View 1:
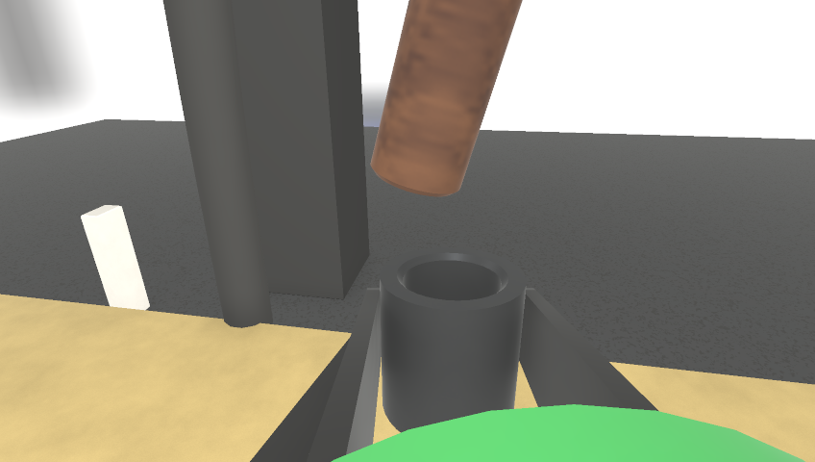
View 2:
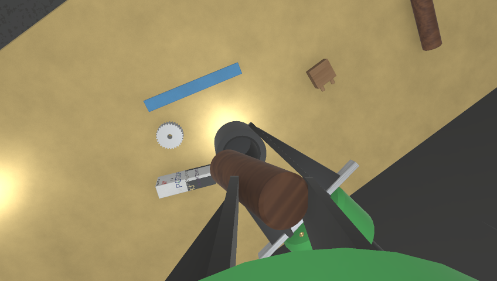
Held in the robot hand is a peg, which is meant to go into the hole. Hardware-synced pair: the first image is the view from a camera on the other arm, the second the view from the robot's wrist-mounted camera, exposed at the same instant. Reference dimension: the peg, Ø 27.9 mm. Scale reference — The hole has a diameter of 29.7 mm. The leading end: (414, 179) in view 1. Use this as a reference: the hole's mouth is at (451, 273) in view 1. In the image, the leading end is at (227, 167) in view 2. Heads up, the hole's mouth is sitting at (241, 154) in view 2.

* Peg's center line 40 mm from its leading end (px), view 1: (453, 40)
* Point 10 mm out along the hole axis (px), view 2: (243, 157)
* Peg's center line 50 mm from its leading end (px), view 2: (254, 183)
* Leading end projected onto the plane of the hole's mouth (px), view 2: (224, 157)
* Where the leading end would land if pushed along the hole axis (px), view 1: (414, 261)
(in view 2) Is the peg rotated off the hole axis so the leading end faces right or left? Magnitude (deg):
Left, 16°
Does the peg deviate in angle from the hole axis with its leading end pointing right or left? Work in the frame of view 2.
Left
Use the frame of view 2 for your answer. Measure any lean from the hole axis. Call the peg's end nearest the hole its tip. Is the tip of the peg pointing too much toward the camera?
No
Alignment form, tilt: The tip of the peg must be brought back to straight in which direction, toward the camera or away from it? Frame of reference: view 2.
The tip must be brought back 2° toward the camera.
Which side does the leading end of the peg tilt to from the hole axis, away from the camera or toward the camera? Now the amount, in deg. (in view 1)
Away, 5°
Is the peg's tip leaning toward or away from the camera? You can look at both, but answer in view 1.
It's leaning away from the camera.
